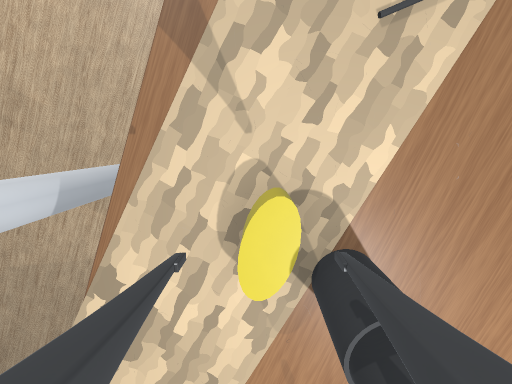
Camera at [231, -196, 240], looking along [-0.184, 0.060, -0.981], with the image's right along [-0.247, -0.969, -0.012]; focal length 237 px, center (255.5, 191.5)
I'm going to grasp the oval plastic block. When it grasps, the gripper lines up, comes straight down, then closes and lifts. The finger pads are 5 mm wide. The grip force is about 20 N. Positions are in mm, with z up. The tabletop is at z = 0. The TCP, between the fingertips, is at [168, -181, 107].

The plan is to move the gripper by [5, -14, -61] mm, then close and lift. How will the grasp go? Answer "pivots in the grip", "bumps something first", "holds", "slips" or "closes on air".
closes on air

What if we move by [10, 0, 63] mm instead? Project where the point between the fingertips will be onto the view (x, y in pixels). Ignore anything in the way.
[253, 315]

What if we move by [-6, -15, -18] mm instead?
[283, 247]
